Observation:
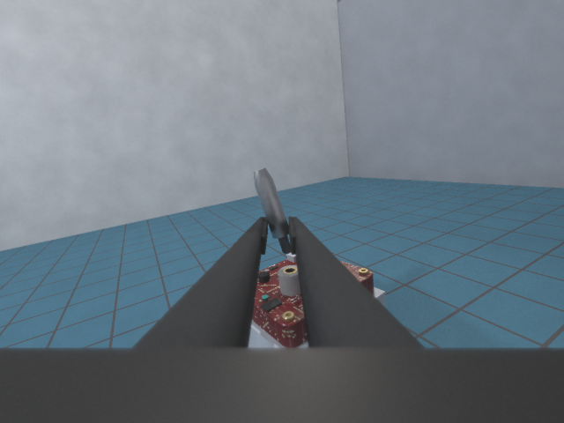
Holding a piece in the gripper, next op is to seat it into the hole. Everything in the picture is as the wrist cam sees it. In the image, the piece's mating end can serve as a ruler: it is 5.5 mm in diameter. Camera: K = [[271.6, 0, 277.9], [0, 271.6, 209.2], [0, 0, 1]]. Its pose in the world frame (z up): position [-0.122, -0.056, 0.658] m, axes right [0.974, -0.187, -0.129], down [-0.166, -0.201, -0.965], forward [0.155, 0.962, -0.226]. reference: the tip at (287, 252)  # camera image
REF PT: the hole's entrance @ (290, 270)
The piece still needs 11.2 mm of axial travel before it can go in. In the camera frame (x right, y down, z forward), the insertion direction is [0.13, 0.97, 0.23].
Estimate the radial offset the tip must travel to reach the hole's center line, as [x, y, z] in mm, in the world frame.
[0.0, 0.0, 0.0]
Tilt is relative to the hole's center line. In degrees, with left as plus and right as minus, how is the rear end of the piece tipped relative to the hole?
+11°
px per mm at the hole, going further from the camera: 0.8
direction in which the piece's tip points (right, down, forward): [0.31, 0.93, 0.20]
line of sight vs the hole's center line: 64 degrees
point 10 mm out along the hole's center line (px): (287, 254)
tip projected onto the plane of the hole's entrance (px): (290, 270)
